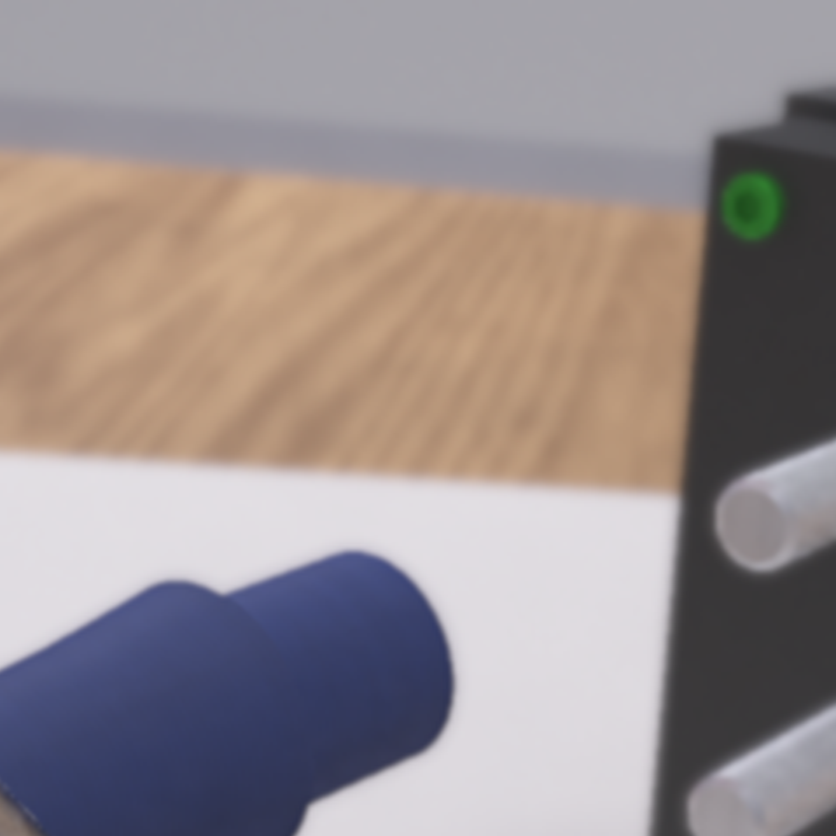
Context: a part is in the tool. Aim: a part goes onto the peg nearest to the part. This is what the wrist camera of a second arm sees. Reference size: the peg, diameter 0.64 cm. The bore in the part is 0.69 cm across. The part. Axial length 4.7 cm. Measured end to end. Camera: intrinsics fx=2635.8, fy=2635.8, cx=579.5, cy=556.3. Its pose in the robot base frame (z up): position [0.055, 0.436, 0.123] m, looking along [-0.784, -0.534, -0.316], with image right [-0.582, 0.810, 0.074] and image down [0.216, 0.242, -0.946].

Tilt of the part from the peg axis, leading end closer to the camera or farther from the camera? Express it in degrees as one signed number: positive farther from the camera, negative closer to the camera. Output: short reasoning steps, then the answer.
If it were straight, the part would be seen about 42° from end-on
It's seen about 48° from end-on
Its back end leans 48 - 42 = 6° farther from the camera, so its leading end points closer to the camera
Answer: -6
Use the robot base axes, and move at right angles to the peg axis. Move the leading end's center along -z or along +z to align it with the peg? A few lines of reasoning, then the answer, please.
Move down in the image ≈ 1.5 mm, along [-0.02, 0.54, -0.84]
Move farther from the camera ≈ 0.2 mm, along [0.02, -0.84, -0.54]
z: 1.5 × -0.84 + 0.2 × -0.54 = -1.4 mm
Answer: -z
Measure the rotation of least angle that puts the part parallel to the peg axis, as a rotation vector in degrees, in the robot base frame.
[0, -3, 5]
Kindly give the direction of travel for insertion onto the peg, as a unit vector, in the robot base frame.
[-1.00, -0.03, 0.00]
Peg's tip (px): (752, 525)
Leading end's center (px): (377, 654)
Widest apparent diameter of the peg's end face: 77 px
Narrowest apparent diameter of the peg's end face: 64 px
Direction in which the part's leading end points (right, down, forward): [0.63, -0.26, 0.73]
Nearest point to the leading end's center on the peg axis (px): (385, 681)
